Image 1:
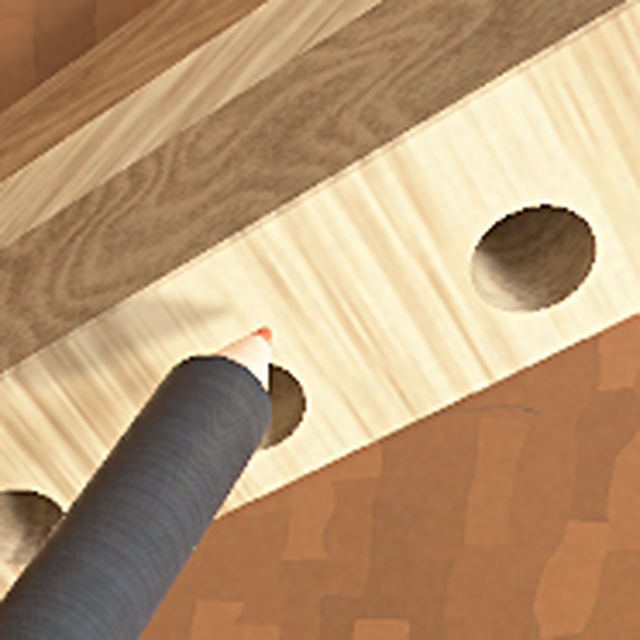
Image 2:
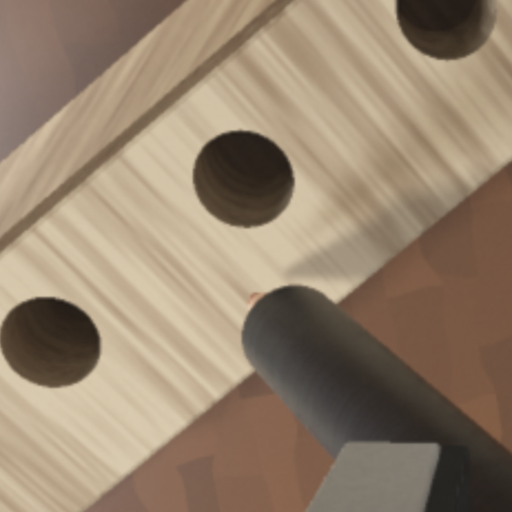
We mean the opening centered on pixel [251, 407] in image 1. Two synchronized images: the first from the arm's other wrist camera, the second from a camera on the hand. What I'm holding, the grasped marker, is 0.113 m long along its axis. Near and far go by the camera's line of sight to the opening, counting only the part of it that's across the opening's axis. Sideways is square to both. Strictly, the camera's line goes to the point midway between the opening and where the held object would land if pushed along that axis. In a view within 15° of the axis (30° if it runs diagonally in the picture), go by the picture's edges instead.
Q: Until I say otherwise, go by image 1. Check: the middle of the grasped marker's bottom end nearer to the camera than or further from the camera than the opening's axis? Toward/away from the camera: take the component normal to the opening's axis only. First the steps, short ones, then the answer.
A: Image 1: leading end at (266, 331), opening at (251, 407)
Image 2: leading end at (254, 297), opening at (243, 179)
Let g be the gap along the axis, d the offset away from image 1's camera, and s the offset to the right in image 1
s ≈ 2.0 mm
In image 1 it looks -8.9 mm out along the axis: 0.55 g + 0.84 d - 0.01 s = -8.9
In image 2 it looks 14.9 mm out along the axis: 0.24 g - 0.81 d + 0.53 s = 14.9
Solving: g = 6.9 mm, d = -15.1 mm
Answer: Nearer
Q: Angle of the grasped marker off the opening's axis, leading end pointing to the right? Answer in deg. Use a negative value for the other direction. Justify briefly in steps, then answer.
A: Leading end at (266, 331)
50 mm back along its center line: (106, 567)
If it were straight, that would be at (274, 597)
The difference has a component of 166.9 px to the left
At about 10.19 px/mm, that's 166.9 / 10.19 = 16.4 mm
Its tail end leans asin(16.4 / 50) = 19° that way, so its leading end points to the right
Answer: 19
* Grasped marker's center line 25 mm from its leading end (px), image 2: (309, 350)
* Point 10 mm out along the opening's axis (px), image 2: (238, 196)
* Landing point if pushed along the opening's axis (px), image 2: (258, 283)
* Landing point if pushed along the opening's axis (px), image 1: (265, 303)
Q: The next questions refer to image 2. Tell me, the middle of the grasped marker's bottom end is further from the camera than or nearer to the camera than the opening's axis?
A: Further
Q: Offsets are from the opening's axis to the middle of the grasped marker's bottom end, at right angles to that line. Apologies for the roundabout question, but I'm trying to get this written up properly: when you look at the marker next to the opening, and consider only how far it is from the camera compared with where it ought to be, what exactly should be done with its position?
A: Move it closer to the camera
